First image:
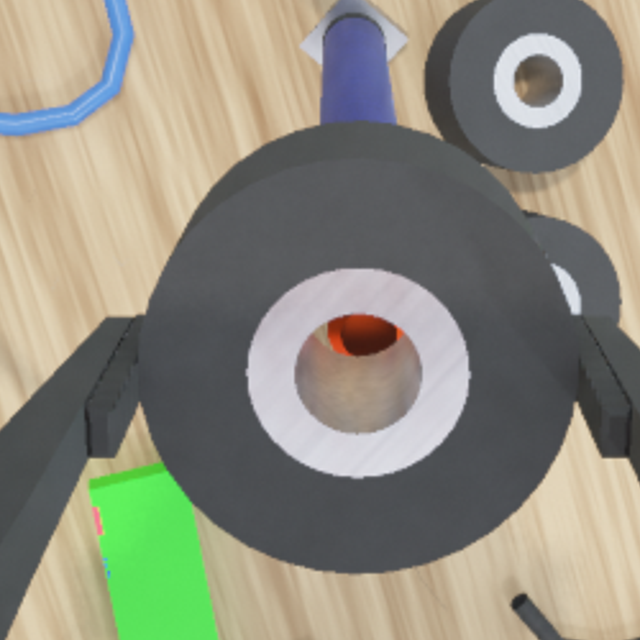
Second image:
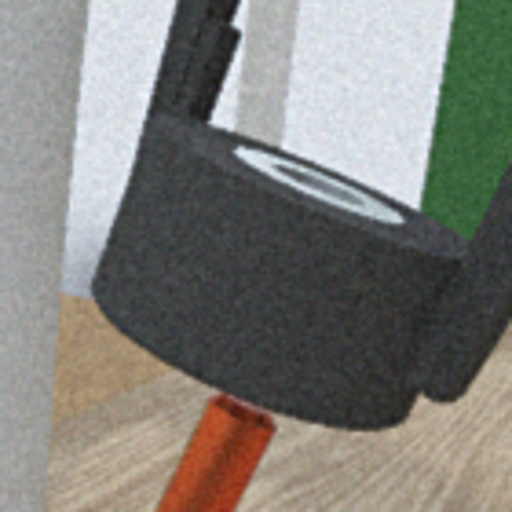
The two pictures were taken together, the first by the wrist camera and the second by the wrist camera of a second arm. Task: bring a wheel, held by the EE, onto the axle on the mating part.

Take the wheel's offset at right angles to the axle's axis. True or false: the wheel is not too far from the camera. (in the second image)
True
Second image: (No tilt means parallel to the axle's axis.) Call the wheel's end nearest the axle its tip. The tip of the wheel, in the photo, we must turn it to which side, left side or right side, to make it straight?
left
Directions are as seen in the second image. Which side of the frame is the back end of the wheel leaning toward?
Left
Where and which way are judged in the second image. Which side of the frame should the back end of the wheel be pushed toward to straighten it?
Right
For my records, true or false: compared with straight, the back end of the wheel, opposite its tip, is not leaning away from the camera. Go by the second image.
True
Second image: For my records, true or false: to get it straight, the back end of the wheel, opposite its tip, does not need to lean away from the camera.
False
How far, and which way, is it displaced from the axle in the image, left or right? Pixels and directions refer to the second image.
2 mm left
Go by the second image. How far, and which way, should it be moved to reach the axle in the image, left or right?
2 mm right
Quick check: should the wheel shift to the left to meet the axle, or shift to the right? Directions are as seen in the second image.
It should shift to the right.
